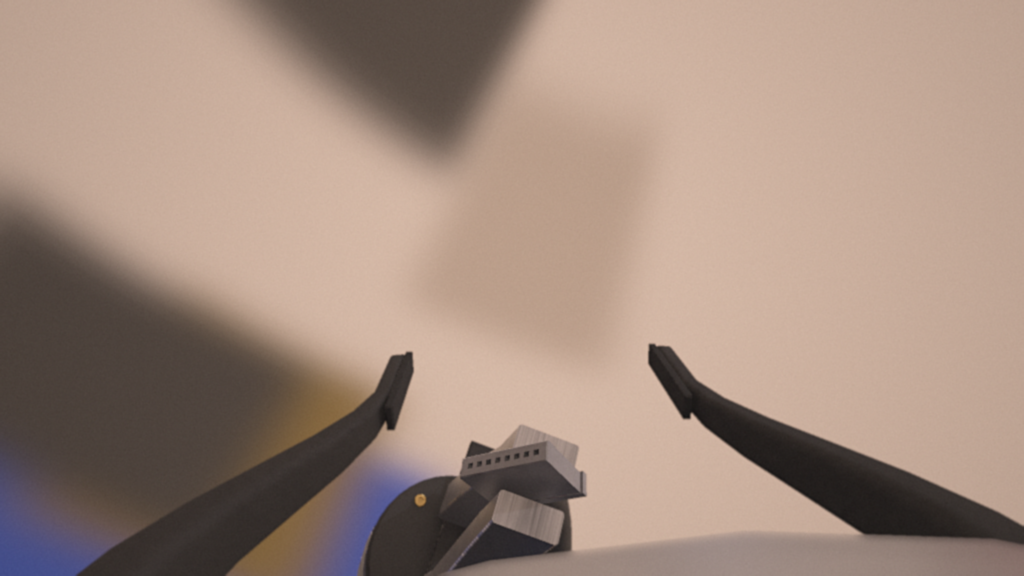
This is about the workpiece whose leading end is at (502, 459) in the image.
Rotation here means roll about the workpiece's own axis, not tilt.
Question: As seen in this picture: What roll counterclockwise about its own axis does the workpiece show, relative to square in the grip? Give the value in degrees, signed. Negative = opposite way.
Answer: +13
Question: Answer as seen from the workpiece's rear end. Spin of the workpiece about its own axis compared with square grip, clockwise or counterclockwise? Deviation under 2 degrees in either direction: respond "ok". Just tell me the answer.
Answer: clockwise
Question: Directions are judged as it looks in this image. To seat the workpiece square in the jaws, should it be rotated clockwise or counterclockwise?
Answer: clockwise
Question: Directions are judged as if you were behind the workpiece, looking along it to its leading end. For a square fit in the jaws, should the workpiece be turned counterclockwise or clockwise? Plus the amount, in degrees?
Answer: counterclockwise, 13 degrees
